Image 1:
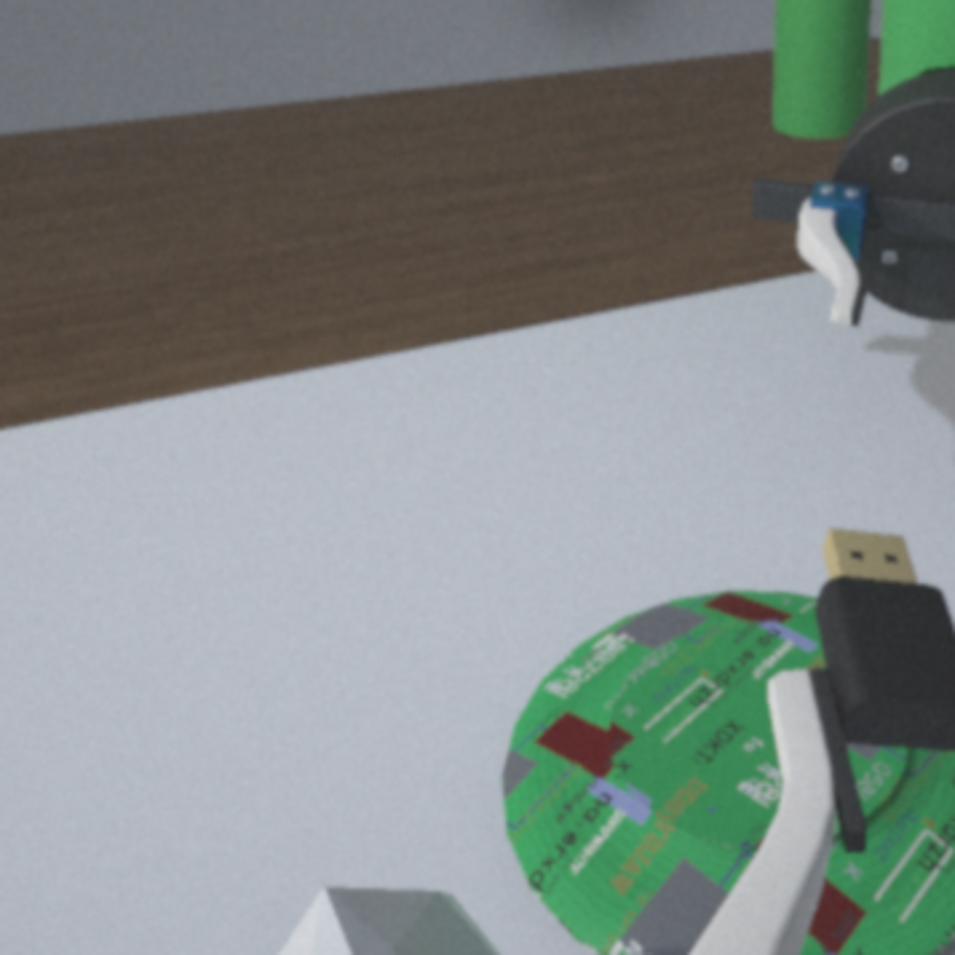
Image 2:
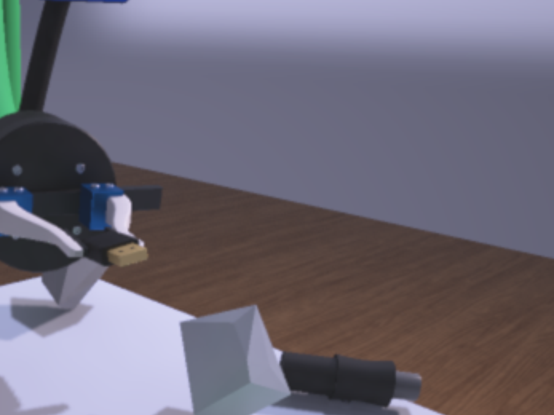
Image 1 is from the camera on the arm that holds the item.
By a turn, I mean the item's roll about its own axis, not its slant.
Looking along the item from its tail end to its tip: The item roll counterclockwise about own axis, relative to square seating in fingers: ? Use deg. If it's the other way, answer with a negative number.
-12
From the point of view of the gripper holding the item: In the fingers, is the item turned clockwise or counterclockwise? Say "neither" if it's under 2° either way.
Clockwise
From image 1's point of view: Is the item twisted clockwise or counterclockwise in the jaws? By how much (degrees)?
Clockwise, 12°
